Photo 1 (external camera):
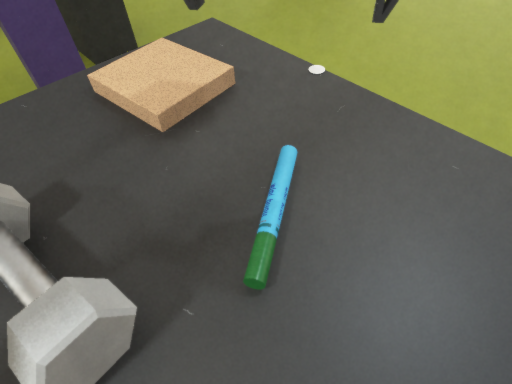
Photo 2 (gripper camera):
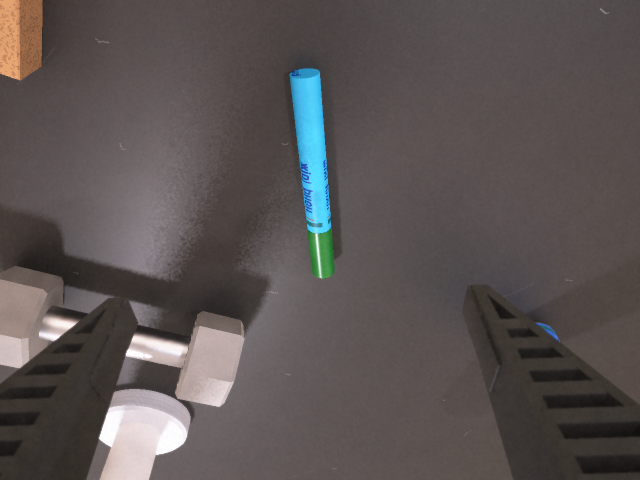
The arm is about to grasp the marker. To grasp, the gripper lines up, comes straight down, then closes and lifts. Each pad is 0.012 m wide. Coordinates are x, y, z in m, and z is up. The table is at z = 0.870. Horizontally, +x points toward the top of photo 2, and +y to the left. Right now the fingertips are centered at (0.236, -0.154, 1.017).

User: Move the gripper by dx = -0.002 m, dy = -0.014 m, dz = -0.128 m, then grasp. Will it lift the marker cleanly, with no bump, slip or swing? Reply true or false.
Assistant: false

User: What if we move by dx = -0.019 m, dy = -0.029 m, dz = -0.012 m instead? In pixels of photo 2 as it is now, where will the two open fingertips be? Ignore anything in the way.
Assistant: (236, 320) and (525, 310)

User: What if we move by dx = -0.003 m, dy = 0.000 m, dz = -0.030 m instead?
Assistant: (160, 257) and (441, 247)

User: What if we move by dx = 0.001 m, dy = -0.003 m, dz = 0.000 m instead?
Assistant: (140, 307) and (474, 295)

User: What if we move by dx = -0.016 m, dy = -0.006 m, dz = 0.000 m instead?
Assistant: (163, 341) and (474, 331)

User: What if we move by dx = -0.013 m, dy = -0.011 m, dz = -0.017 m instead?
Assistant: (187, 299) and (475, 289)

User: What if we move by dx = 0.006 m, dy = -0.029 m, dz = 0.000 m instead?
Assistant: (221, 296) and (562, 283)

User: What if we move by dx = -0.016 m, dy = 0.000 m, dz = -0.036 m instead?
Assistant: (171, 273) and (432, 263)

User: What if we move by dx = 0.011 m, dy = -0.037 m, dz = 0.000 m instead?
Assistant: (246, 285) and (594, 273)
